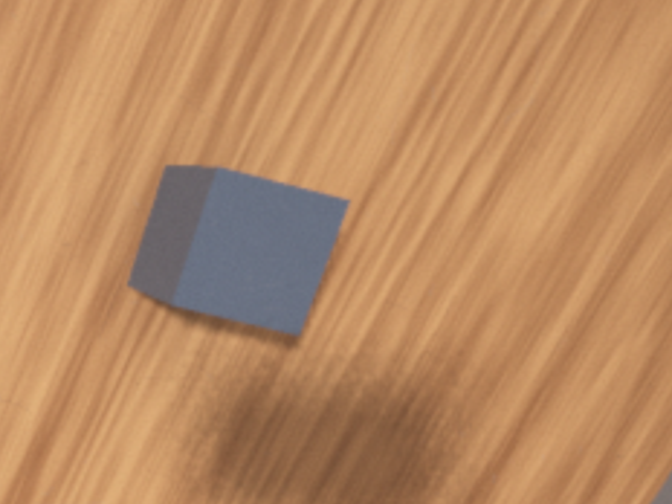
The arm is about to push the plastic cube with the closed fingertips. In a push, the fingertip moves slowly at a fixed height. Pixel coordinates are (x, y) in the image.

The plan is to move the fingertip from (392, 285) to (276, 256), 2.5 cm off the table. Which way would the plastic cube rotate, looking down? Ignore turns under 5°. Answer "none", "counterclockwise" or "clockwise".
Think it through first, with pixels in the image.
In the image, it goes mostly left.
The center of mass is at (229, 246). Projected to the push's height, it's at (247, 250).
The push's line passes through the center of mass.
Pushing left, through the center of mass, slides it with almost no turn.
Answer: none
